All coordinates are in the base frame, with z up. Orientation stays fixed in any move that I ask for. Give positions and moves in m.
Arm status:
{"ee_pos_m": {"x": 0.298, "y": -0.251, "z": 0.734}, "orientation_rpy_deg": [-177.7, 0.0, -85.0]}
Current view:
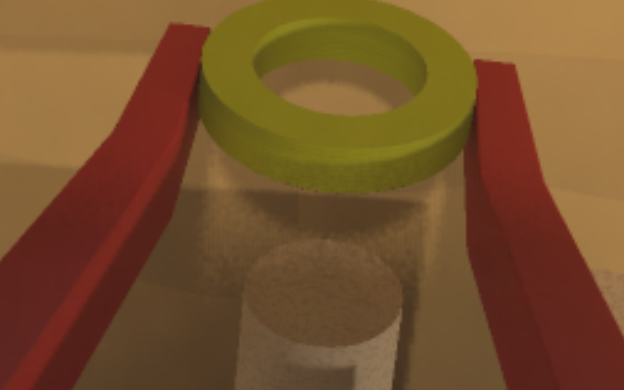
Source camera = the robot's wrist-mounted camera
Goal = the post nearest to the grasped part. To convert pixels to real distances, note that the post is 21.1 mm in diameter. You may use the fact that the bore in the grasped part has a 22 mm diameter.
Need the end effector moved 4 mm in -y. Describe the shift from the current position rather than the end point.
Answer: {"x": 0.000, "y": -0.004, "z": 0.000}
